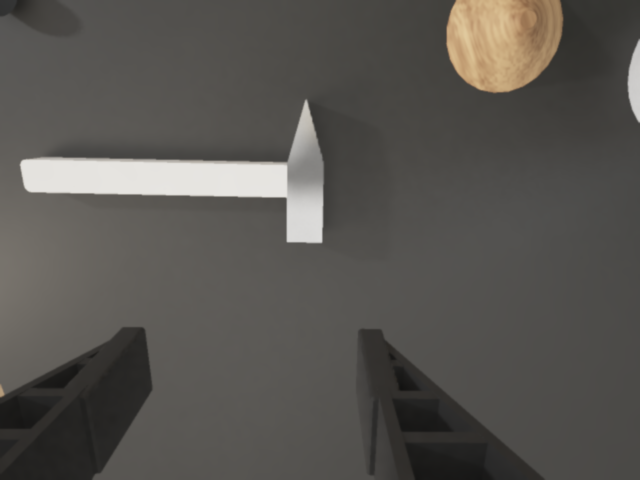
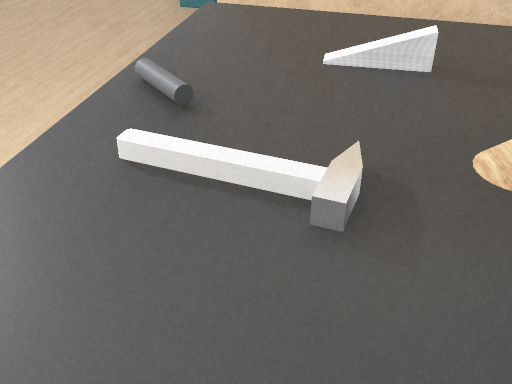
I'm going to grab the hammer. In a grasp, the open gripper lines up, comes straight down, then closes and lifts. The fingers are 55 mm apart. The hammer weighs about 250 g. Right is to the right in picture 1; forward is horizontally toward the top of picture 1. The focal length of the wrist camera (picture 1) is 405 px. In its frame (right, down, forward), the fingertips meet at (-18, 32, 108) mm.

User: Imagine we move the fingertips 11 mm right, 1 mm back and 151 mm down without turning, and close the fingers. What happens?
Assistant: It's held firmly, and lifts cleanly.
